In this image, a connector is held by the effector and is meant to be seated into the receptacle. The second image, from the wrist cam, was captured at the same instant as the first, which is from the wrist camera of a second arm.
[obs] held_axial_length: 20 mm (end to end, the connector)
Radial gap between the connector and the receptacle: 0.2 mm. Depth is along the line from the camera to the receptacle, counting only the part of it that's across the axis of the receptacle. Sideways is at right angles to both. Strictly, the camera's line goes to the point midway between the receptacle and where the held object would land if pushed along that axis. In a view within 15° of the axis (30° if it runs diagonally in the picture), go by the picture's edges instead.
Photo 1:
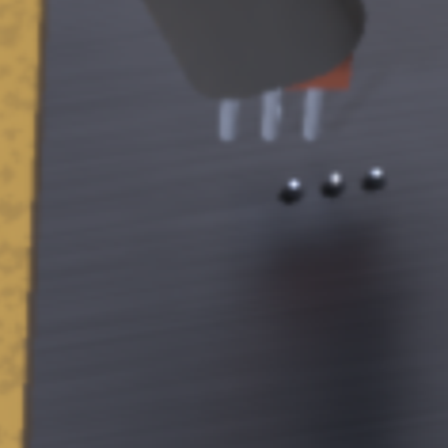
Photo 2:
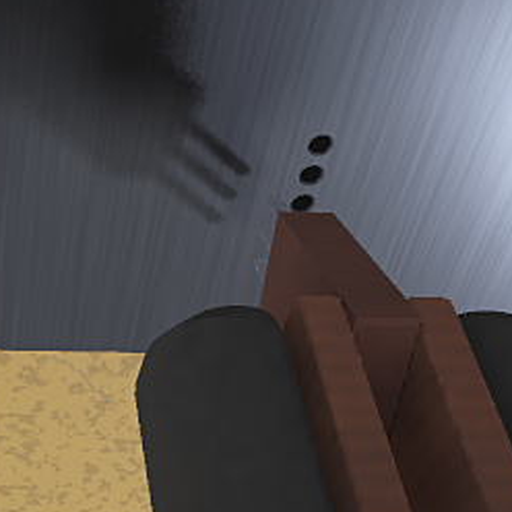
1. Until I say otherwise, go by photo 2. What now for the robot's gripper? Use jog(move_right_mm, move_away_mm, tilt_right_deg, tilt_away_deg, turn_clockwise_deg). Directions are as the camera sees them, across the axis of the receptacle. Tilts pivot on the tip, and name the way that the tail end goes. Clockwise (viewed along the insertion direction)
jog(4.4, -1.3, -6, 10, 0)
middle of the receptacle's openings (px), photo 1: (332, 187)
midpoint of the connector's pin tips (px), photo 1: (269, 134)
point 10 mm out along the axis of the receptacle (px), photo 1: (309, 78)
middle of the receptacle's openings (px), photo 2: (311, 175)
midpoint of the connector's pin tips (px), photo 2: (266, 231)
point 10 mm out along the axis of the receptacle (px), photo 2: (357, 264)
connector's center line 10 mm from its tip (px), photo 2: (313, 301)
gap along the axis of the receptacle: 2 mm
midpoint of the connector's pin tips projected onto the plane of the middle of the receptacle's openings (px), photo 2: (258, 212)
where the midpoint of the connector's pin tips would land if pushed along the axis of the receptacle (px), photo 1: (275, 158)
